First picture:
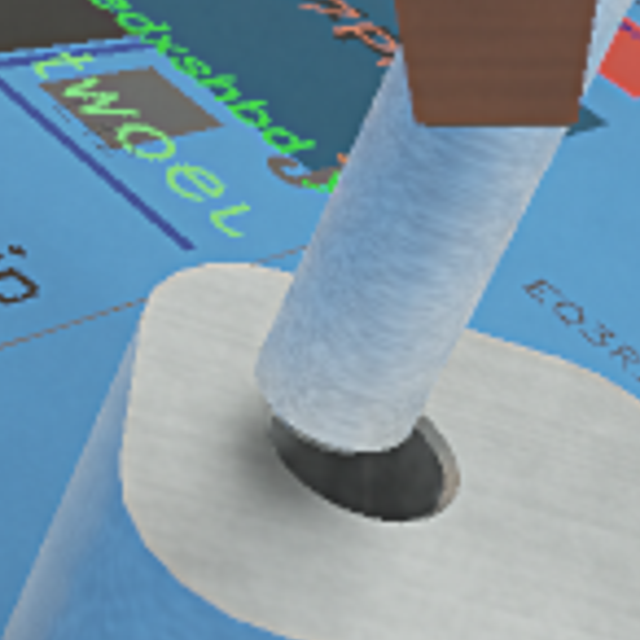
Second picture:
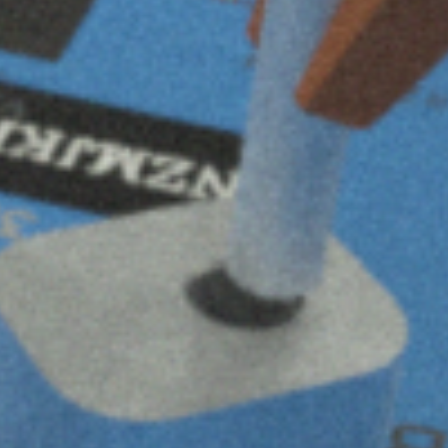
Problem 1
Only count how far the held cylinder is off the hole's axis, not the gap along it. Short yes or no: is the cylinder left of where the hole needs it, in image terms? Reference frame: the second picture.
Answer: No

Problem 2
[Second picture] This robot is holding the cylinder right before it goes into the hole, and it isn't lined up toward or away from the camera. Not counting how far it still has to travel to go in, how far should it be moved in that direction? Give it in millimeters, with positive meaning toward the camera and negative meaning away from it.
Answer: +1.3 mm

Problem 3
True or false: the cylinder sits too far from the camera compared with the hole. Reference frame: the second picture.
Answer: True
